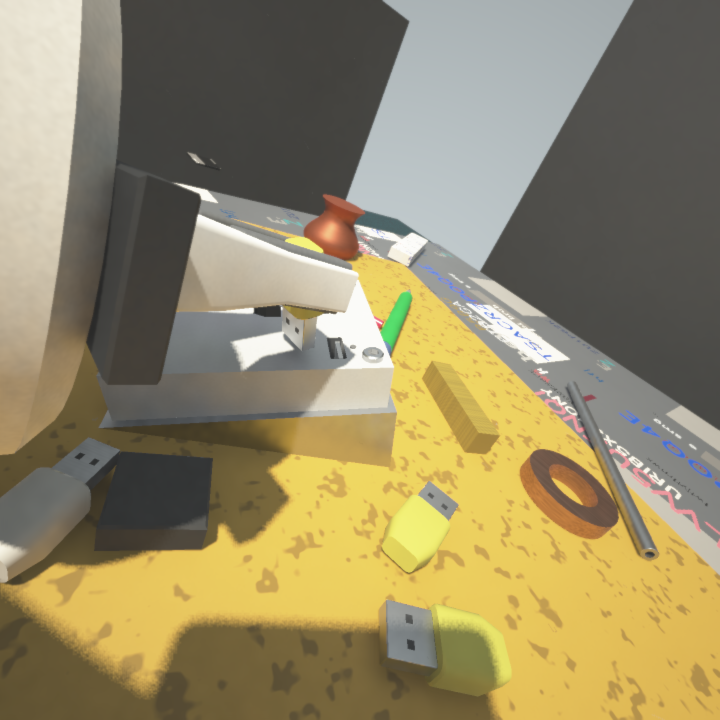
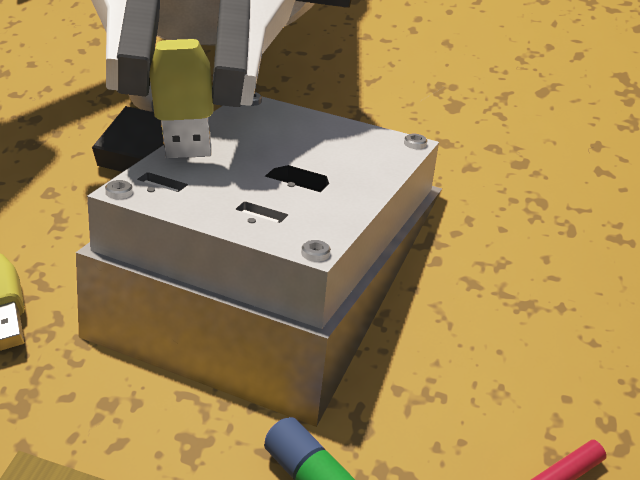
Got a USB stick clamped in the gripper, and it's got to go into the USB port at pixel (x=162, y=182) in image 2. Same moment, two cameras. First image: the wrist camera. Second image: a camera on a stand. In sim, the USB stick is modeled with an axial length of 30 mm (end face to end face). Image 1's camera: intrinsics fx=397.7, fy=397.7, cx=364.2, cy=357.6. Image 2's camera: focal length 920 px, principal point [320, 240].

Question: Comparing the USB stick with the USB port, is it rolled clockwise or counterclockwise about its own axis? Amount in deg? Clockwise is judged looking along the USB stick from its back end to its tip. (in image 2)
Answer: Counterclockwise, 29.1°
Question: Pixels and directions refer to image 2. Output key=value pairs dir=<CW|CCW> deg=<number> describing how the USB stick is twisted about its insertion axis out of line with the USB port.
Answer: dir=CCW deg=29.1
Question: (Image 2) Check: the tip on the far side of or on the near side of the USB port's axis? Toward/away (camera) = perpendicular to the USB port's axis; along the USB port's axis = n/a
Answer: Far side
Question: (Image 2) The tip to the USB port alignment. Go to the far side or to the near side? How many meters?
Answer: Near side, 0.0099 m
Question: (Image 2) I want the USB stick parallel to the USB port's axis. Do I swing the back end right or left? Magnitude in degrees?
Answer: Right, 5.6°
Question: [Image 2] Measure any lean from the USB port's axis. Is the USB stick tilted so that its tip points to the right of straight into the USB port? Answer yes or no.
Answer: yes
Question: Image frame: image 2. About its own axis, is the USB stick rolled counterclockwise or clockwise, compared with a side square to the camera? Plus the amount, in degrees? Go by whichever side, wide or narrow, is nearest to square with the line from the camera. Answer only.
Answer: Clockwise, 5.0°
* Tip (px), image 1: [297, 339]
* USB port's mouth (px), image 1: [336, 347]
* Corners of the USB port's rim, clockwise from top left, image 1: [326, 337], [341, 337], [347, 358], [330, 359]
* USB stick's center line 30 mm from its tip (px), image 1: [304, 246]
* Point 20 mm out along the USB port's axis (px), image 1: [340, 289]
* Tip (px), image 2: [188, 154]
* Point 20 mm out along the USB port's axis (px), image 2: [161, 109]
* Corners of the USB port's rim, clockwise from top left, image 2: [136, 179], [147, 171], [189, 184], [178, 192]
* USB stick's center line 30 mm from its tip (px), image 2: [177, 45]
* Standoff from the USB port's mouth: 0.0031 m
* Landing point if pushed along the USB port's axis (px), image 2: [188, 164]
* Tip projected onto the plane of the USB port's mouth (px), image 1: [297, 347]
